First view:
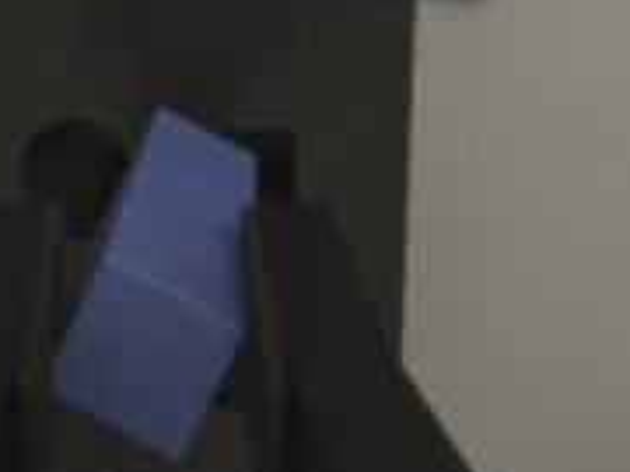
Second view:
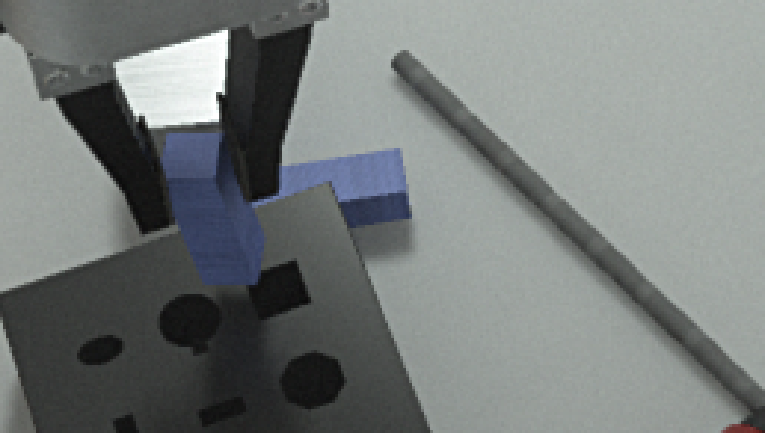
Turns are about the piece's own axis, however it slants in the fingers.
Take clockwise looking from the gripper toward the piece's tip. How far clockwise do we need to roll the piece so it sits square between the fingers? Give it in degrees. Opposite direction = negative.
-26

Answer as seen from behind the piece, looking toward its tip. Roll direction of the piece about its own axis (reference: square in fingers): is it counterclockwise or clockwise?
clockwise
